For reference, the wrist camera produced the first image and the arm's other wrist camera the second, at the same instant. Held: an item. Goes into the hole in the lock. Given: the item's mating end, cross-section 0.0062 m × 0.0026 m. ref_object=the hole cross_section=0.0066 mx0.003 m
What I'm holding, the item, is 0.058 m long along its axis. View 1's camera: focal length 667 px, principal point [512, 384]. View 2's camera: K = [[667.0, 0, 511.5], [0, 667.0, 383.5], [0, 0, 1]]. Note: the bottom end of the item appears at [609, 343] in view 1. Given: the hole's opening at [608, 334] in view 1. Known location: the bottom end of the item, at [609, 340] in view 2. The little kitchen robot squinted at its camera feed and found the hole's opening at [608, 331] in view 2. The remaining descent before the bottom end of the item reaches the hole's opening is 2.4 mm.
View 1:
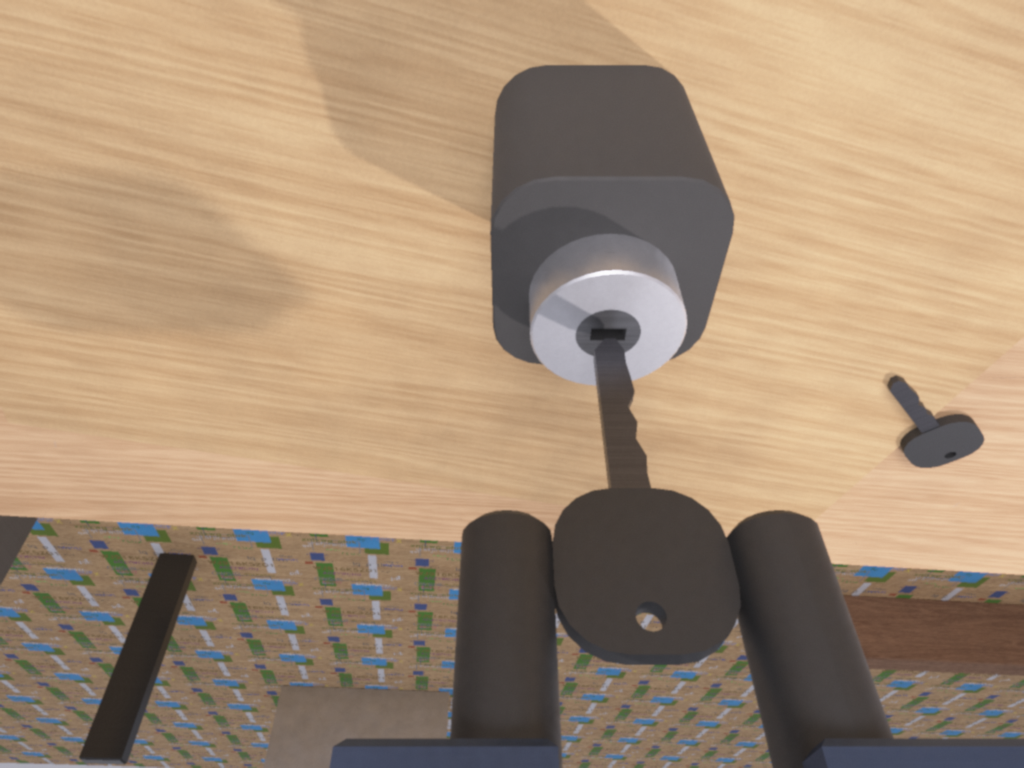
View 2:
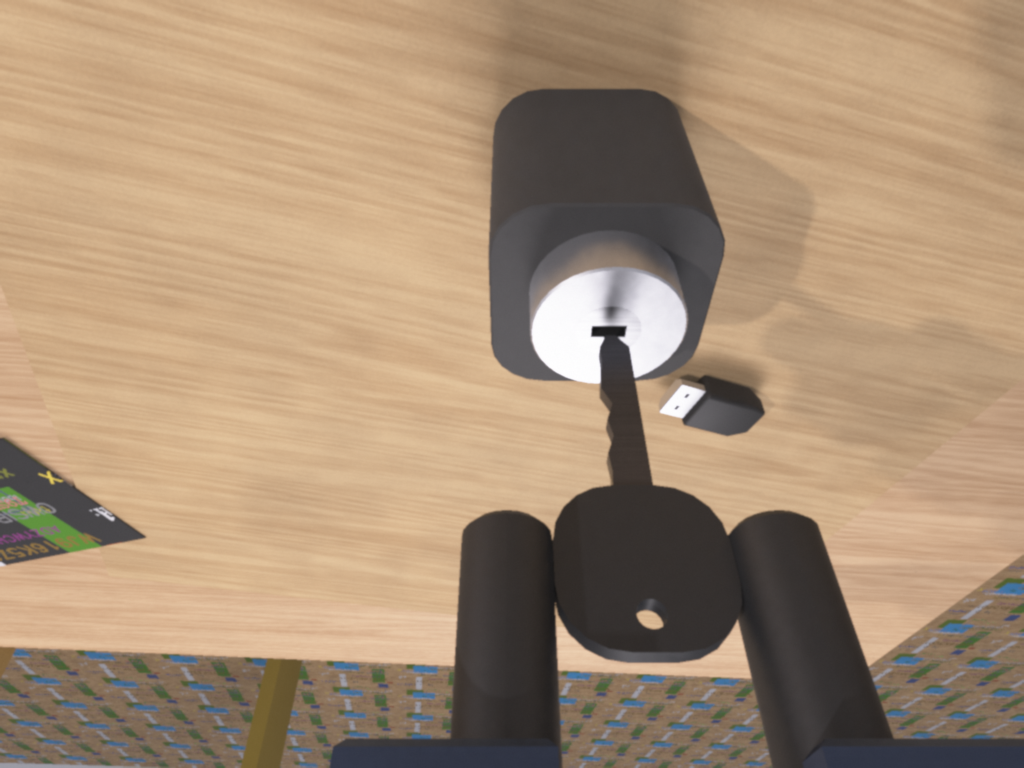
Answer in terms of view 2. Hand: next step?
It's lined up and straight, so guide it straight in.
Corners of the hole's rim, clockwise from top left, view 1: [591, 328], [626, 328], [624, 340], [589, 340]
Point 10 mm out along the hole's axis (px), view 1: [613, 372]
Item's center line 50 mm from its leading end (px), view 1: [646, 601]
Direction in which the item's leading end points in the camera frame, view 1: [0.00, -0.73, 0.68]
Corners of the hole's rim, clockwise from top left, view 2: [591, 325], [627, 325], [625, 337], [590, 337]
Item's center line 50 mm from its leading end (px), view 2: [647, 599]
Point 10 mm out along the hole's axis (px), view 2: [614, 370]
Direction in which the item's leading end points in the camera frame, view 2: [0.00, -0.73, 0.68]
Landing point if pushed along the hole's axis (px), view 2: [608, 331]
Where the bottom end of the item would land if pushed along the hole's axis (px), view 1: [608, 334]
